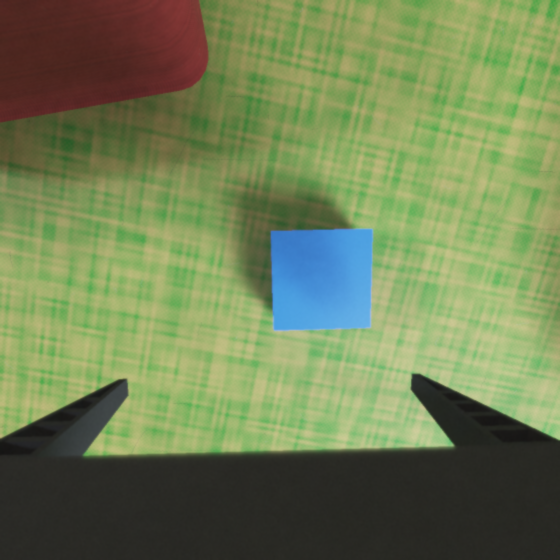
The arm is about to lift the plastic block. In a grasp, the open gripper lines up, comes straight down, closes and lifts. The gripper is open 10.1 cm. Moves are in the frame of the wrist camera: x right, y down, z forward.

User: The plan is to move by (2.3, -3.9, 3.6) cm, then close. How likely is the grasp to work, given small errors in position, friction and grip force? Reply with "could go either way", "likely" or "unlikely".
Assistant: likely

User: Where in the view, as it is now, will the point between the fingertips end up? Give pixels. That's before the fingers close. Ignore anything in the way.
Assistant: (321, 276)

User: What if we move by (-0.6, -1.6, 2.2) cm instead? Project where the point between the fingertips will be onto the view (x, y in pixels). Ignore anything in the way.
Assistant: (258, 328)

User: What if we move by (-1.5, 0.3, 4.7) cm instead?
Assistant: (244, 358)

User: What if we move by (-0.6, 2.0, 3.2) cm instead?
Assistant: (259, 404)

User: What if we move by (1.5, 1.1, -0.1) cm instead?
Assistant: (314, 415)
